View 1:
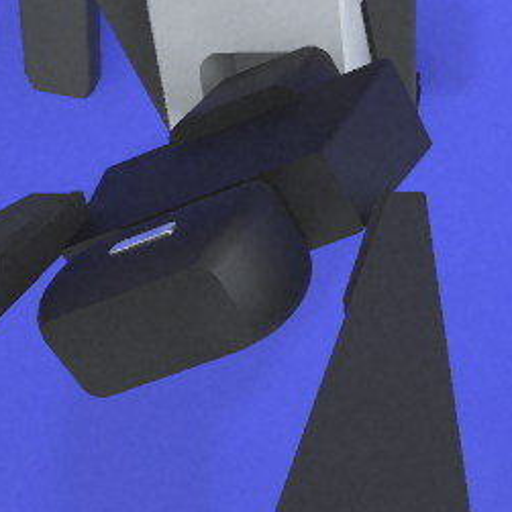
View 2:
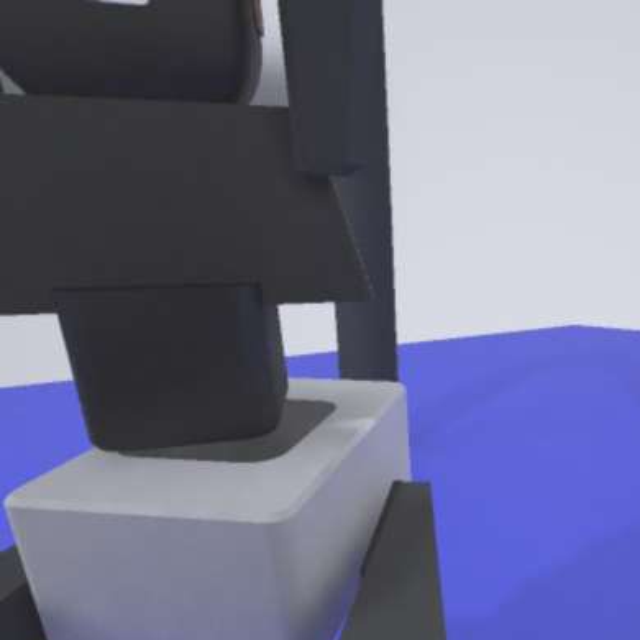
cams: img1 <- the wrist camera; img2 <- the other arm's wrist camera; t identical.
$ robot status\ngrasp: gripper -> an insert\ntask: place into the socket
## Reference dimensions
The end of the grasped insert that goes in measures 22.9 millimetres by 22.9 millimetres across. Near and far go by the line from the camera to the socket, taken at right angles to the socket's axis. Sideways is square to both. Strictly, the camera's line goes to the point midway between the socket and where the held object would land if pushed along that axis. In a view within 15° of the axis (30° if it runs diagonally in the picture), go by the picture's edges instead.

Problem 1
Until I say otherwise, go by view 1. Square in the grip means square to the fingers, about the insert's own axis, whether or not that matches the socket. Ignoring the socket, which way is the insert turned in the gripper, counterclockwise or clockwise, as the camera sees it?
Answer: It's turned counterclockwise in the gripper.

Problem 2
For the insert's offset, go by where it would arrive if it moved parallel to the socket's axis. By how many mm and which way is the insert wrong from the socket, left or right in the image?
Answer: 5 mm right

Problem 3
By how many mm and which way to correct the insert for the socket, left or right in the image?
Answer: 5 mm left

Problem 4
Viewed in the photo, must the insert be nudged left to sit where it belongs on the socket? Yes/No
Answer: Yes

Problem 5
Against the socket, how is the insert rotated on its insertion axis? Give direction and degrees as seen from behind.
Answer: Anticlockwise 22°

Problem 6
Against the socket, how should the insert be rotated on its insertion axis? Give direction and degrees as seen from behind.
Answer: Clockwise 22°

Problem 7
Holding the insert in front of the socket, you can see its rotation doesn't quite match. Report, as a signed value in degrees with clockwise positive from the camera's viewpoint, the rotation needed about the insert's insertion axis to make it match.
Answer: +22 degrees
